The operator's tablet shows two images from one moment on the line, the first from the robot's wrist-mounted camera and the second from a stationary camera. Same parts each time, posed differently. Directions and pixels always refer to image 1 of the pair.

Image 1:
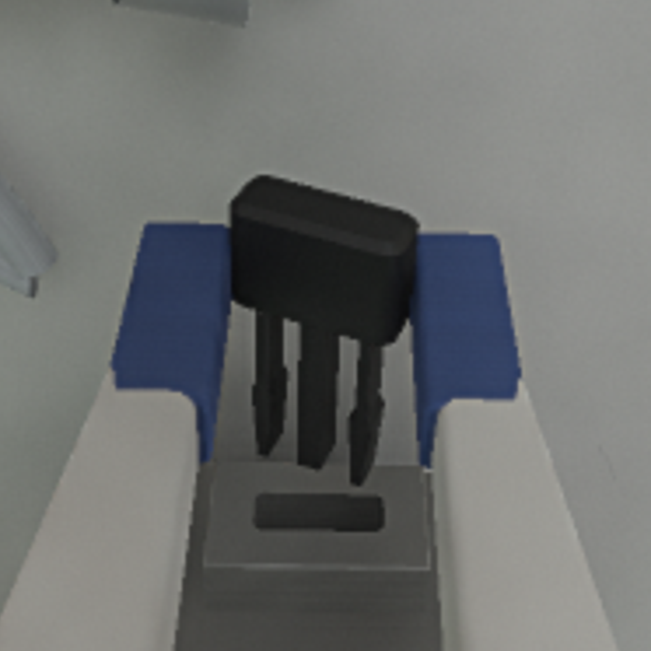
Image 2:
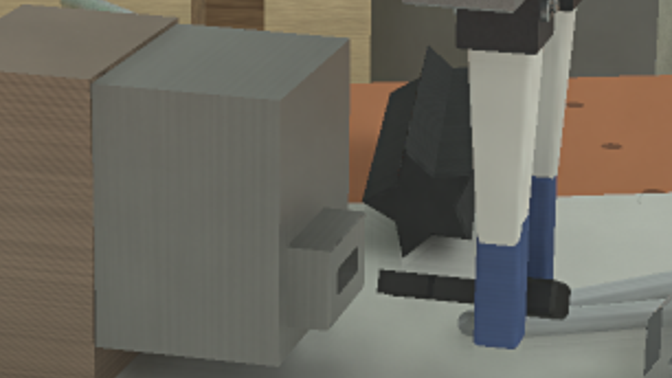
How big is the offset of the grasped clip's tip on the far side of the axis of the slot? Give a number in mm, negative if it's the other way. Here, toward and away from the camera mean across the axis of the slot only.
2

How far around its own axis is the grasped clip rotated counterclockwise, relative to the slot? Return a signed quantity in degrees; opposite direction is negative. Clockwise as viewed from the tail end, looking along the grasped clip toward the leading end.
-22

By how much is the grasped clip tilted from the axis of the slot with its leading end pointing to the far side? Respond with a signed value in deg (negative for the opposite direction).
0

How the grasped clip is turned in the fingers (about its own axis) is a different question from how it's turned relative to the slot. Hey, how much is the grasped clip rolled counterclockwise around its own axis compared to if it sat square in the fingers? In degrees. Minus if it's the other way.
-22
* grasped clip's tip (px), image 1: (315, 456)

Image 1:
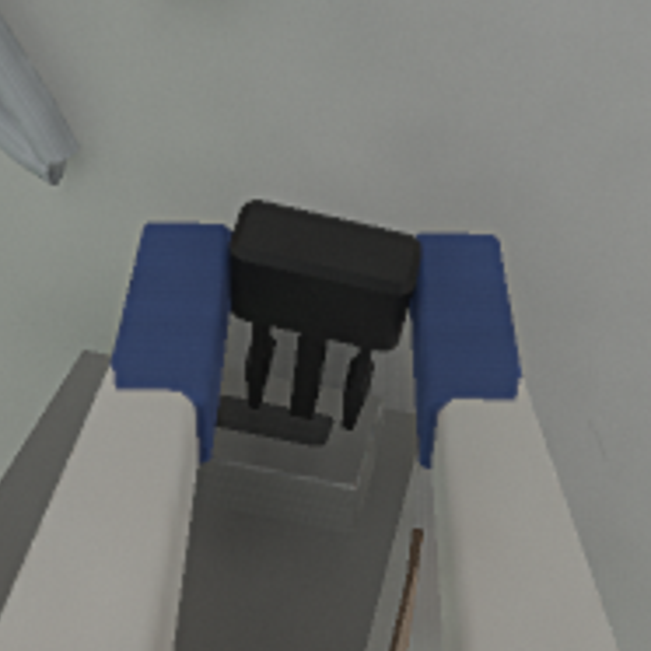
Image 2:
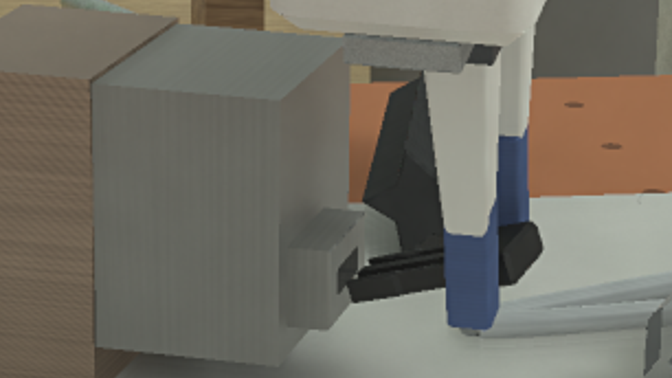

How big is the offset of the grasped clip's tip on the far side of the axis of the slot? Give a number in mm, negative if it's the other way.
-1

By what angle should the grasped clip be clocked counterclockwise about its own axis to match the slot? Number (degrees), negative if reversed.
-3

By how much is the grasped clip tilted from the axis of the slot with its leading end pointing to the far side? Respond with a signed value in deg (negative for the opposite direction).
19

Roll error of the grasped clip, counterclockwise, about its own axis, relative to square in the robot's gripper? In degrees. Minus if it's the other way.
-11
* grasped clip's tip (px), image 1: (304, 402)

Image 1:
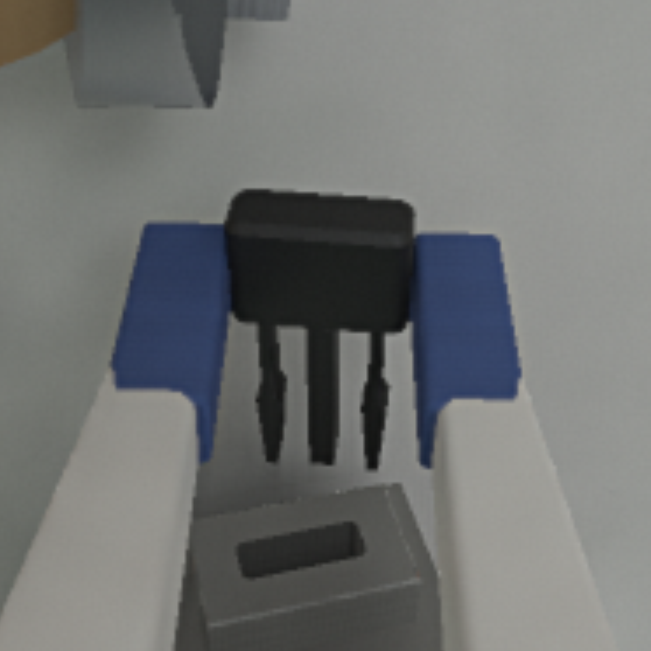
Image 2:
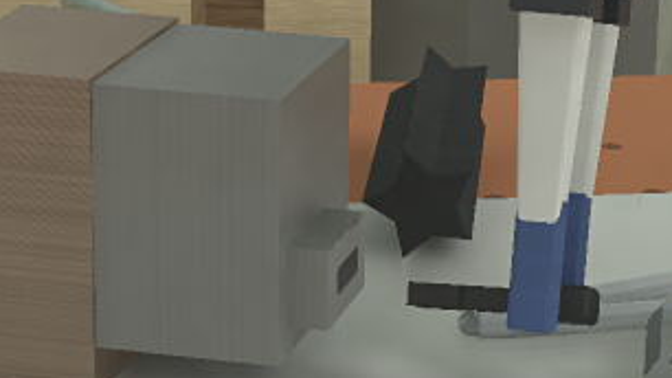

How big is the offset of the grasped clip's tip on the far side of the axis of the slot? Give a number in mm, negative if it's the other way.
4

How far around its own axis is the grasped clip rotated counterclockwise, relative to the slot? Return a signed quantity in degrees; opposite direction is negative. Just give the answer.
-22

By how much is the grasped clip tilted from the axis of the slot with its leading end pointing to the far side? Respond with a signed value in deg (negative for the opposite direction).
2

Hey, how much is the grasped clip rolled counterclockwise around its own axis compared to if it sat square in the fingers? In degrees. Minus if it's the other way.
-6
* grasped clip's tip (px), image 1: (324, 451)
